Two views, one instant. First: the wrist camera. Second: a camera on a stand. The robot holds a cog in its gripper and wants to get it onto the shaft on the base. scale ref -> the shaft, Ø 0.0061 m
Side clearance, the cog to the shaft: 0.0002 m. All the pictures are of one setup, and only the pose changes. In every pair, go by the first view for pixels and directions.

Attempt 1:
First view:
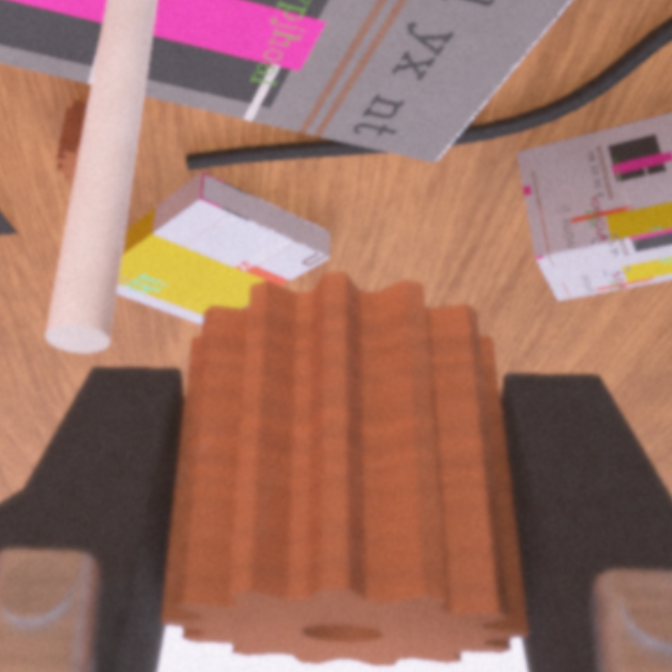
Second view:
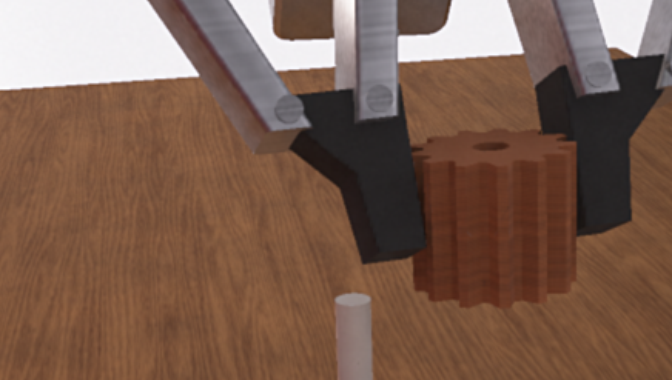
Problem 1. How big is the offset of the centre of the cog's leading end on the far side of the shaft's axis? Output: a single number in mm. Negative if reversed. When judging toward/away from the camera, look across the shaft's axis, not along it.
-2.6
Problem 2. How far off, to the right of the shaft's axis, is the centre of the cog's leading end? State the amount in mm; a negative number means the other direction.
+24.7
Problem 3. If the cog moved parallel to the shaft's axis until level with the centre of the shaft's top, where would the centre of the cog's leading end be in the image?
(340, 342)

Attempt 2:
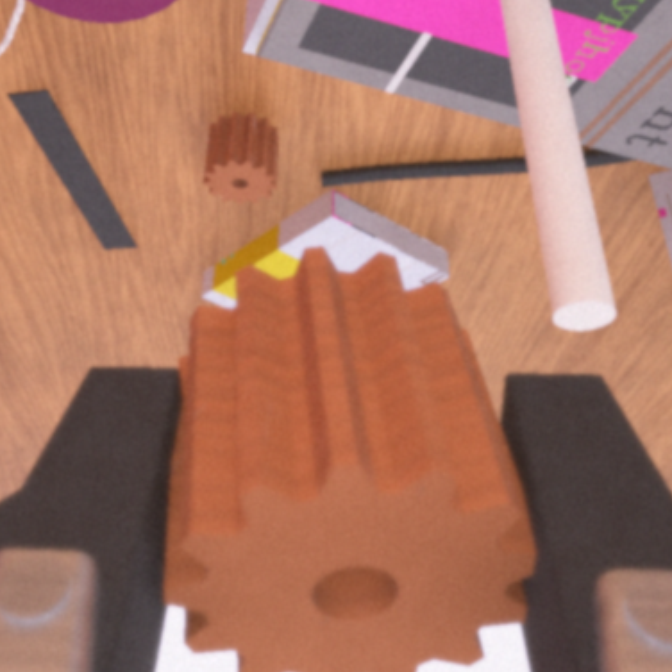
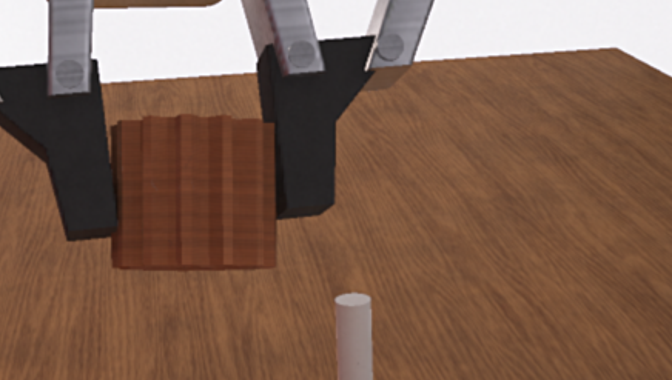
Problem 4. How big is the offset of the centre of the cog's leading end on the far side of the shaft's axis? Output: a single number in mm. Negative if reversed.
-7.5
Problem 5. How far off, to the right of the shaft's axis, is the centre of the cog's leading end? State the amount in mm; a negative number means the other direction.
-25.6
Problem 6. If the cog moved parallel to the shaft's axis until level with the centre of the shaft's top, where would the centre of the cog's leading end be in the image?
(324, 294)

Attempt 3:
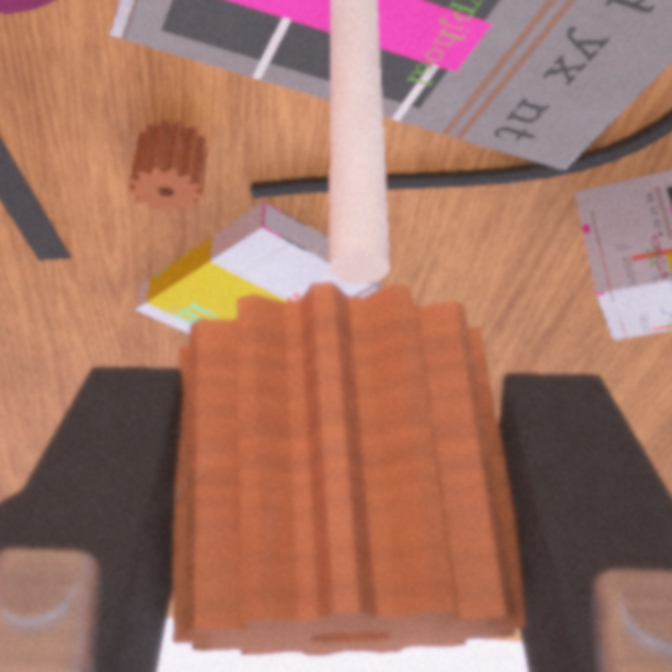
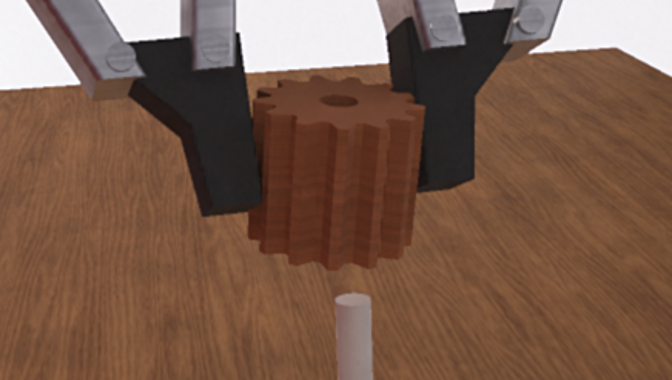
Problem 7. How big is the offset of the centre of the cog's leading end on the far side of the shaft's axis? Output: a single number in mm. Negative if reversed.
-2.9
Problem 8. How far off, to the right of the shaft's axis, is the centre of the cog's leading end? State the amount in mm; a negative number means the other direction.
-3.0
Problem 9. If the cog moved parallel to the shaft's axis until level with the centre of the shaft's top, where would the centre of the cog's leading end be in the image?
(329, 251)
